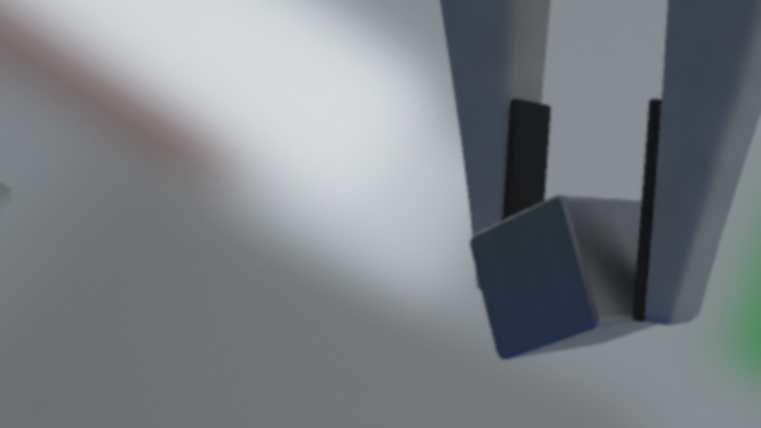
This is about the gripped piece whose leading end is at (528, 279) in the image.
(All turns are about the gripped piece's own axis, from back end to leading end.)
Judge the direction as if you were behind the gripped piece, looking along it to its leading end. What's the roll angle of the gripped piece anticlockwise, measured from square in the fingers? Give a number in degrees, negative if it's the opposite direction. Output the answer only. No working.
-24

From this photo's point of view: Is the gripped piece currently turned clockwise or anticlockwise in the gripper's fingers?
Anticlockwise
